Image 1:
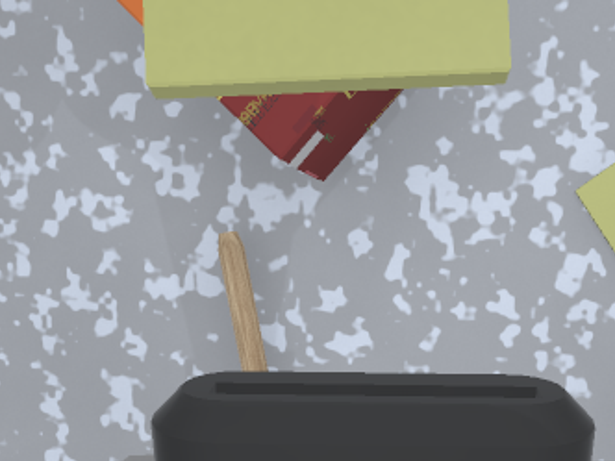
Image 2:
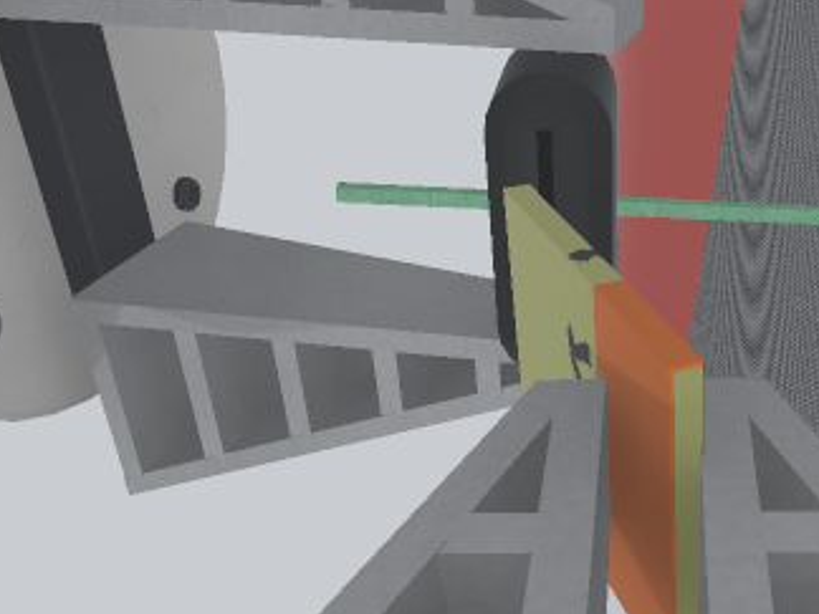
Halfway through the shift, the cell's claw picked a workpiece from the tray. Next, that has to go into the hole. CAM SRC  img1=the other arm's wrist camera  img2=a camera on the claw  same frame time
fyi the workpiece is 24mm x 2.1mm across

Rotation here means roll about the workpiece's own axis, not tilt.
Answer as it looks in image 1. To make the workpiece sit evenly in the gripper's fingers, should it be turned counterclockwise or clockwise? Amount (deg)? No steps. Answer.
Counterclockwise, 1°
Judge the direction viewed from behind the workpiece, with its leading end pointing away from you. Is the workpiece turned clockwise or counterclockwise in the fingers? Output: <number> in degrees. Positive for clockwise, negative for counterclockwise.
-1
